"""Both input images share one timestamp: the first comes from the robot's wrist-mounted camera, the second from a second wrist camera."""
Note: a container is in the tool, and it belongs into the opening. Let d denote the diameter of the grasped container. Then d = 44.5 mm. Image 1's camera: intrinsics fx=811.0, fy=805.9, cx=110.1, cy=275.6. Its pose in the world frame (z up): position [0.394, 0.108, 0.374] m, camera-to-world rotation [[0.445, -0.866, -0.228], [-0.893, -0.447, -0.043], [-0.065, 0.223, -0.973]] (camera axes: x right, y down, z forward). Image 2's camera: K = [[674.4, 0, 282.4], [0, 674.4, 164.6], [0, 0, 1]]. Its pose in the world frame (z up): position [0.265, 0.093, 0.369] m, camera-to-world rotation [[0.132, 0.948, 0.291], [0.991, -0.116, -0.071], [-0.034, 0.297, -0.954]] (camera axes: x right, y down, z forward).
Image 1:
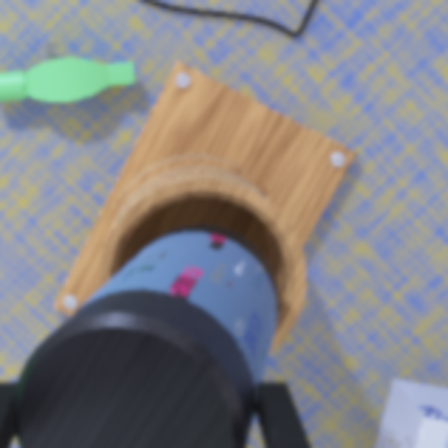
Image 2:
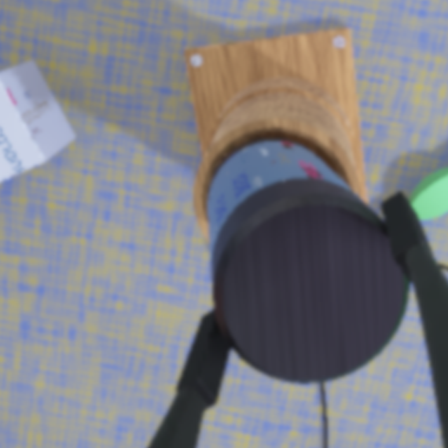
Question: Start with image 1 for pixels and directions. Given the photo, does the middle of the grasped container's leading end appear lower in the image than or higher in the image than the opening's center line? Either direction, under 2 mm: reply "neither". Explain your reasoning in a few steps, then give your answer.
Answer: Leading end at (203,297), opening at (201,281)
Gap along the axis ≈ 4.2 mm
Pushed straight in, it lands at (203,293)
Its miss has a component of 12.0 px toward the bottom of the picture
Scale that way ≈ 3.22 px/mm
Offset = 12.0 / 3.22 = 3.7 mm
Final answer: Lower
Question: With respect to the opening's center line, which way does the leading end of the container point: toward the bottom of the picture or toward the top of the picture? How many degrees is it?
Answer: 1° up
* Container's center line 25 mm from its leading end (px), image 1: (189,321)
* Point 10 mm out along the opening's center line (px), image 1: (203,289)
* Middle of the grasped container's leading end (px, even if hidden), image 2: (269,196)
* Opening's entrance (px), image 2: (276,200)
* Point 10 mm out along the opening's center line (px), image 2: (275,210)
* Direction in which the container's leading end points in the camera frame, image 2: [-0.12, -0.17, 0.98]
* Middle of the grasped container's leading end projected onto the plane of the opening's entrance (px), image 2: (270,192)
